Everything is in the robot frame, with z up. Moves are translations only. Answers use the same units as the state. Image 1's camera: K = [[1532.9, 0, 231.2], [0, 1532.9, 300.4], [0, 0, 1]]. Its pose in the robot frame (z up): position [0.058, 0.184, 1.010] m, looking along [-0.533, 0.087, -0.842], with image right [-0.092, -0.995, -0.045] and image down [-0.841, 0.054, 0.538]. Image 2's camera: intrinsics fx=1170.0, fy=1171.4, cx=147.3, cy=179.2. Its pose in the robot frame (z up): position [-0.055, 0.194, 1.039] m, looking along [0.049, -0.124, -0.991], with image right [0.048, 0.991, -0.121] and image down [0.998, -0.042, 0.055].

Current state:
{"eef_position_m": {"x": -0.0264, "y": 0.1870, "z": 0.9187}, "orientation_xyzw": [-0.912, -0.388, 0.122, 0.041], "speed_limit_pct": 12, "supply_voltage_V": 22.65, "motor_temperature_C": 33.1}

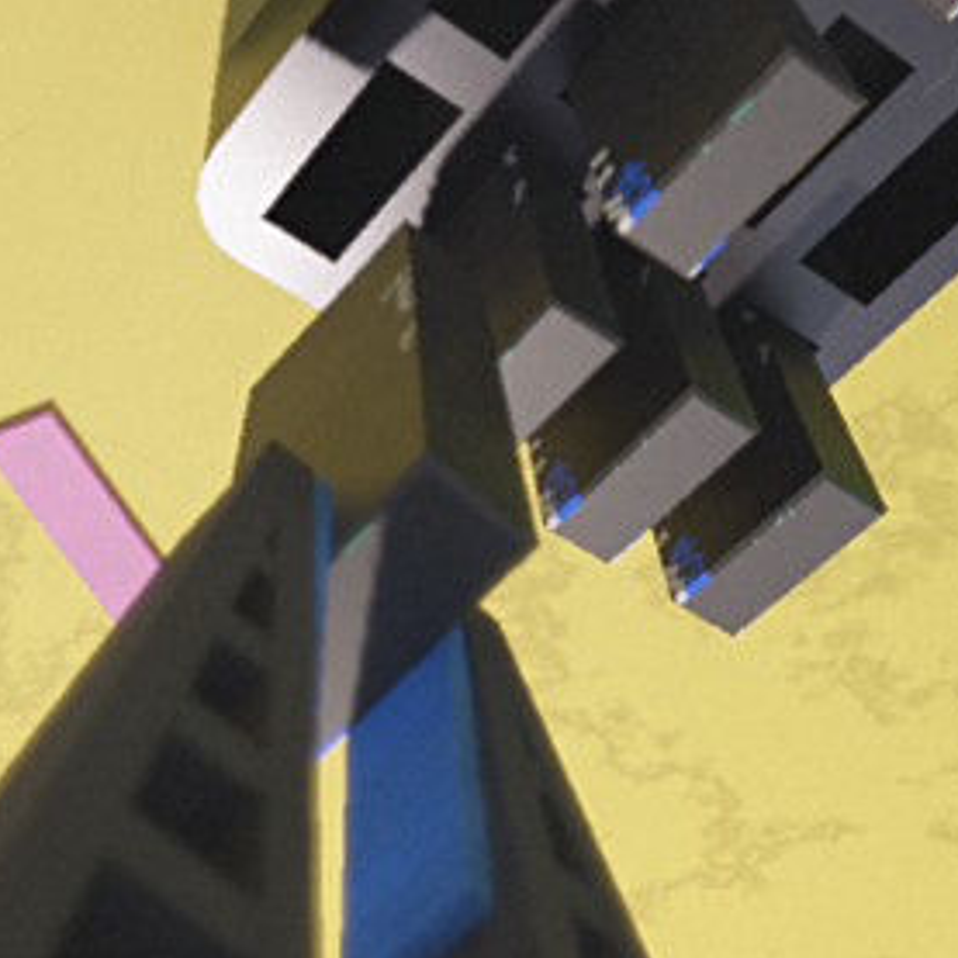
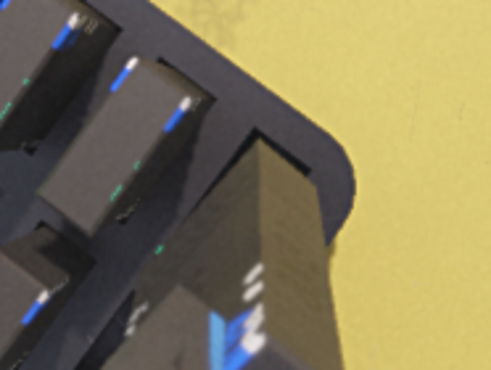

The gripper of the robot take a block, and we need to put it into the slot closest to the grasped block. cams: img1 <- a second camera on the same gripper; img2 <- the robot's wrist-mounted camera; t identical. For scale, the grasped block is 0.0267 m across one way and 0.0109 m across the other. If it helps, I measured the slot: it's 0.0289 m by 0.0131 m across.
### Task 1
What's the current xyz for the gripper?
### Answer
{"x": -0.0264, "y": 0.1870, "z": 0.9187}

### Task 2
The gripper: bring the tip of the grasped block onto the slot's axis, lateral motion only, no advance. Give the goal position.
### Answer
{"x": -0.0254, "y": 0.1863, "z": 0.9187}
